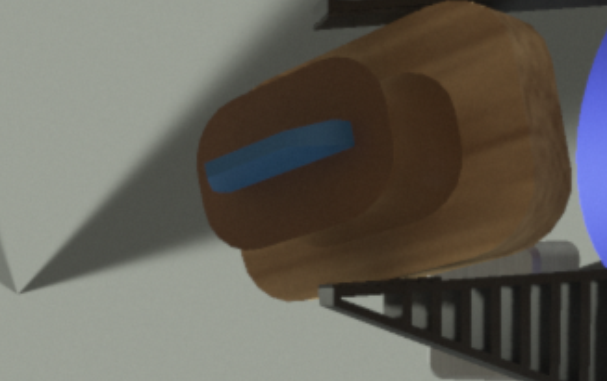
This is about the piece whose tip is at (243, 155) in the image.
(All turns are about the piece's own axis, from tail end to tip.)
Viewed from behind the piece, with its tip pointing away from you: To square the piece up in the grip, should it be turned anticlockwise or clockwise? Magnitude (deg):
10° anticlockwise
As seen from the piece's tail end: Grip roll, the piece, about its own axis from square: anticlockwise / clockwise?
Clockwise
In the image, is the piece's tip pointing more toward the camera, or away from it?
Toward
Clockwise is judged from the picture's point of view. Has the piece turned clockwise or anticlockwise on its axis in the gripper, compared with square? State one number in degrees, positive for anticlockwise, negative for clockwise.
+10
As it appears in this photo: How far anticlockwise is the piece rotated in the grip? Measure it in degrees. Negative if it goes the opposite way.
+10
